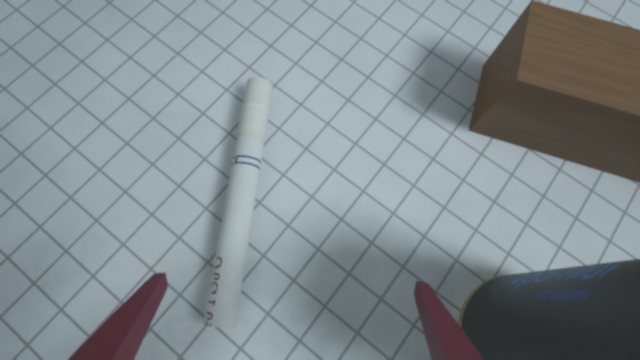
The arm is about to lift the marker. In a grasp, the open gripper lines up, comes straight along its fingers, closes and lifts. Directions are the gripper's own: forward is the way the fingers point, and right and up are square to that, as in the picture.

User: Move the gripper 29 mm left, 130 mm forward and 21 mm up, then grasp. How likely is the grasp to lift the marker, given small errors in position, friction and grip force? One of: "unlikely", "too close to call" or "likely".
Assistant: likely

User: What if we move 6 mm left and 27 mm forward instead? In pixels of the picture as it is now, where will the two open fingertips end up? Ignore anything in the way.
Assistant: [178, 228] and [383, 236]

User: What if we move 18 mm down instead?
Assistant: [174, 318] and [406, 325]

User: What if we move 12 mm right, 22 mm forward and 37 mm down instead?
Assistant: [228, 311] and [417, 317]

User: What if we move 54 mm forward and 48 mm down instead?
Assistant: [220, 276] and [375, 281]
